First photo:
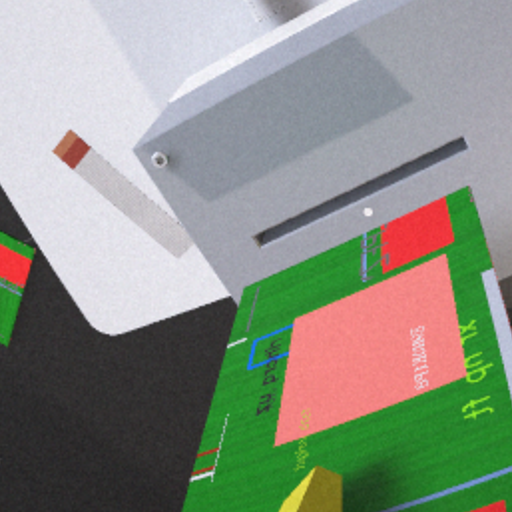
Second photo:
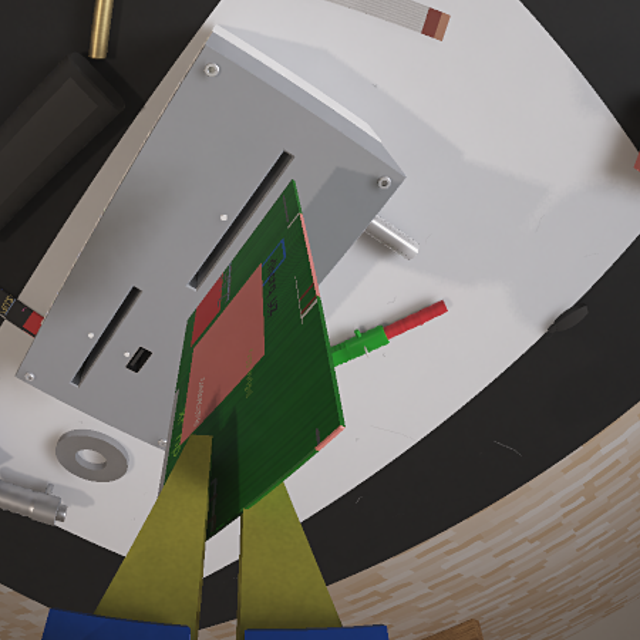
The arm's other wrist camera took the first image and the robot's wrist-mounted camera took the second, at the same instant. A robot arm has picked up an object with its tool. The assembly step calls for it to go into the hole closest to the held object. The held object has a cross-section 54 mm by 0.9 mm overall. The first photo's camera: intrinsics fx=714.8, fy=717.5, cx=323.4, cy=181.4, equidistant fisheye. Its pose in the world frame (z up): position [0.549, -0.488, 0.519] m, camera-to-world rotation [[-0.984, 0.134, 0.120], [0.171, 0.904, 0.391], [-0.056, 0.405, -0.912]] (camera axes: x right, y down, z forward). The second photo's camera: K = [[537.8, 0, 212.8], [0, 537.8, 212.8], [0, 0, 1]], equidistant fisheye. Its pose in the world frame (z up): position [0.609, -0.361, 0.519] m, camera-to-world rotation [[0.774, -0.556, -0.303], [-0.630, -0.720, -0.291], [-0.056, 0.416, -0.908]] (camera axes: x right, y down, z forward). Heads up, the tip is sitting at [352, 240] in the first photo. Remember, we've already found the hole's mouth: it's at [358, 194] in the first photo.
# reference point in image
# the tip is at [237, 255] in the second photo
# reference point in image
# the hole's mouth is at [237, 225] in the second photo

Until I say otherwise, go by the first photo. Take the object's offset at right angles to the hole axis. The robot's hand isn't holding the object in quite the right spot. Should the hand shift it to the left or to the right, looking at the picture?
It should shift it to the right.
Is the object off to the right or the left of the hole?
It's off to the left.
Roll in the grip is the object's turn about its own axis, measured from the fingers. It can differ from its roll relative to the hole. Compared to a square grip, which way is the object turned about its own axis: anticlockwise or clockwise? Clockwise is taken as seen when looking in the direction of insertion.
clockwise
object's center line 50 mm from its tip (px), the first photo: [345, 399]
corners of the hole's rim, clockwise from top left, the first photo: [254, 237], [463, 137], [468, 149], [260, 247]
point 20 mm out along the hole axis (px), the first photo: [357, 234]
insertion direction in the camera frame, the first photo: [0.06, -0.41, 0.91]
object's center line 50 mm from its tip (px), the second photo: [232, 374]
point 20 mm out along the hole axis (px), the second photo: [236, 256]
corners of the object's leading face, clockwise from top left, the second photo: [289, 182], [291, 184], [192, 317], [189, 316]
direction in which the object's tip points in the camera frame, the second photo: [0.06, -0.41, 0.91]
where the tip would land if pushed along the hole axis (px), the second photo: [238, 222]
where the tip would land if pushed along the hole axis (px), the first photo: [354, 197]
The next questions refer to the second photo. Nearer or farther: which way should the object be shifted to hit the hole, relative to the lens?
Farther
